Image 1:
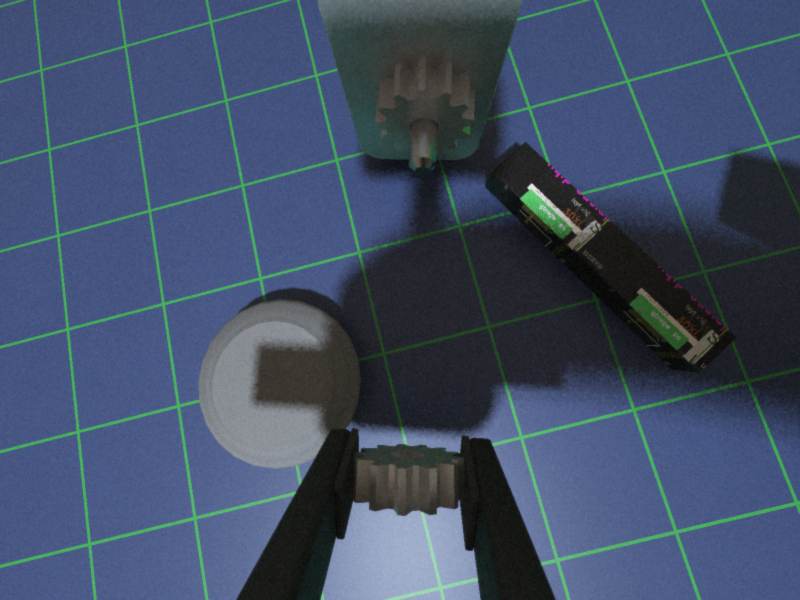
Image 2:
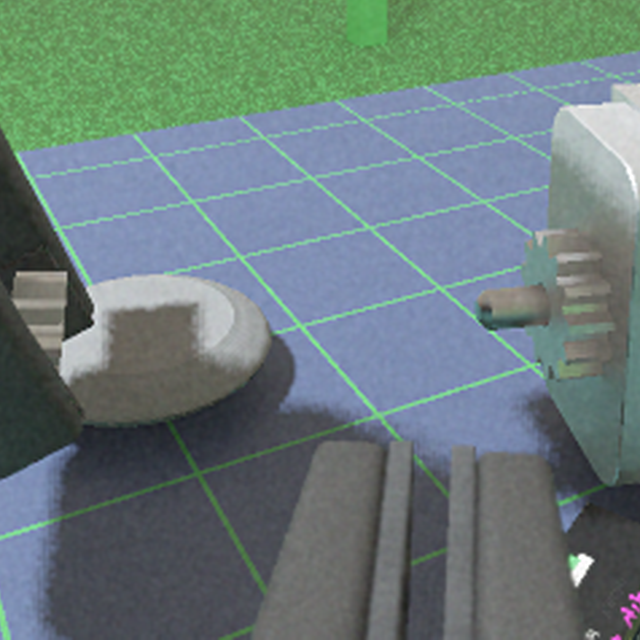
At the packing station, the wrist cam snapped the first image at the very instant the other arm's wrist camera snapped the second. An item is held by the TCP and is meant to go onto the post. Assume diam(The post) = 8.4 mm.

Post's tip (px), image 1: (422, 170)
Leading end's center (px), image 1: (408, 454)
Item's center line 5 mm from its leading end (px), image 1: (407, 474)
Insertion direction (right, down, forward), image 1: [0.05, -0.99, 0.13]
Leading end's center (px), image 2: (61, 352)
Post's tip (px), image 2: (477, 311)
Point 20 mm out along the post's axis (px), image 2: (384, 320)
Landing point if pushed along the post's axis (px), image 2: (476, 312)
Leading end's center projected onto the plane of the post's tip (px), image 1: (420, 171)

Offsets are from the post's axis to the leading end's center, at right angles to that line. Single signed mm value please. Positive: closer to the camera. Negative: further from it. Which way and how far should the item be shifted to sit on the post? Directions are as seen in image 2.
1

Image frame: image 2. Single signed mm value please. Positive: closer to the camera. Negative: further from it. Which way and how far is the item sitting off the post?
-1

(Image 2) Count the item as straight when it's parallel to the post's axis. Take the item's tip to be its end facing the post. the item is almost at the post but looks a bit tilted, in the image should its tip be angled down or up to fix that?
its tip should be angled up.

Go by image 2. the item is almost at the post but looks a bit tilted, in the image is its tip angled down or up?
its tip is angled down.

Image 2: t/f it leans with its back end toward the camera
true
